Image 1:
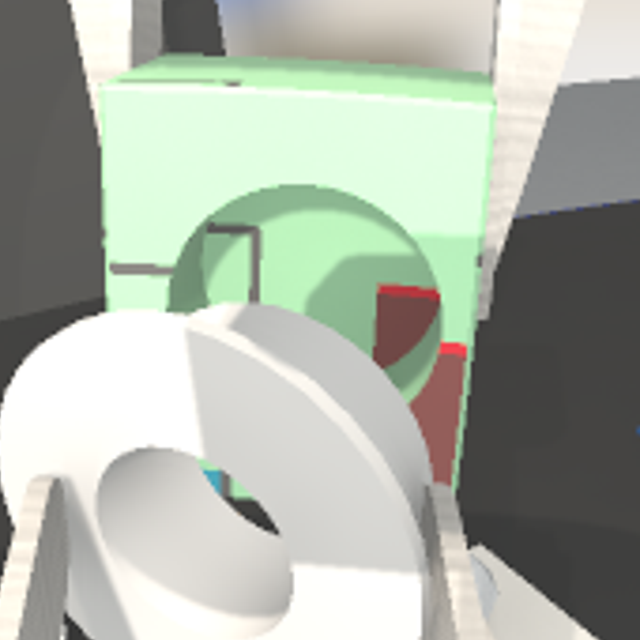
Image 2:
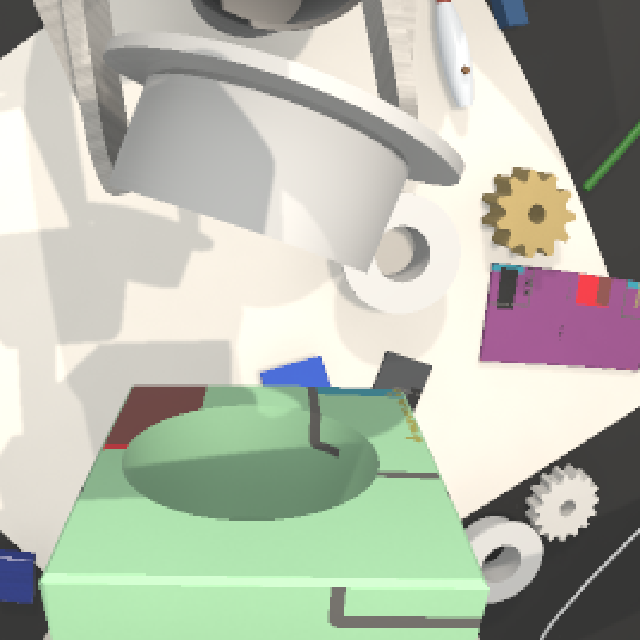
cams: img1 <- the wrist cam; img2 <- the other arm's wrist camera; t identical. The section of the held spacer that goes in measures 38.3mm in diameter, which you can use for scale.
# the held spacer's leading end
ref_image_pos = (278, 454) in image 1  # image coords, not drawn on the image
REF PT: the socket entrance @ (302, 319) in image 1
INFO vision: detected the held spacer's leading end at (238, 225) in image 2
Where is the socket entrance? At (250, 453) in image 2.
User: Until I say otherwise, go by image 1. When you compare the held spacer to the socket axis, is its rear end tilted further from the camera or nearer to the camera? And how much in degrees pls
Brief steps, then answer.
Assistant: Leading end at (278, 454)
10 mm back along its center line: (234, 501)
If it were straight, that would be at (263, 497)
The difference has a component of 16.8 px further from the camera
At about 7.91 px/mm, that's 16.8 / 7.91 = 2.1 mm
Its rear end leans asin(2.1 / 10) = 12° that way, so its leading end points nearer to the camera
Answer: 12° further
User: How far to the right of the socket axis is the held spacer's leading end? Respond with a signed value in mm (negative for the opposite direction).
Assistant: 3.0
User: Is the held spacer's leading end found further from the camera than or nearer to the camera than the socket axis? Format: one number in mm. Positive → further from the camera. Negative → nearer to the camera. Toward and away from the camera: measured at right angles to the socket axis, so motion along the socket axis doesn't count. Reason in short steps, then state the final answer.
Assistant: Image 1: leading end at (278, 454), socket at (302, 319)
Image 2: leading end at (238, 225), socket at (250, 453)
Let g be the gap along the axis, d the offset away from image 1's camera, and s the offset to the right in image 1
s ≈ 3.0 mm
In image 1 it looks 15.5 mm out along the axis: 0.37 g + 0.93 d - 0.02 s = 15.5
In image 2 it looks 32.6 mm out along the axis: 0.9 g + 0.42 d + 0.14 s = 32.6
Solving: g = 34.3 mm, d = 3.1 mm
Answer: 3.1
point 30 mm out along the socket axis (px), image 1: (268, 406)
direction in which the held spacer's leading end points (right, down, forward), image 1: [0.48, -0.57, 0.66]
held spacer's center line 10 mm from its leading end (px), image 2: (263, 160)
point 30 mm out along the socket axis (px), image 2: (252, 259)
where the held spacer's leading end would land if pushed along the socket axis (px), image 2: (238, 442)
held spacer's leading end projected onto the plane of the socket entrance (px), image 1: (315, 346)
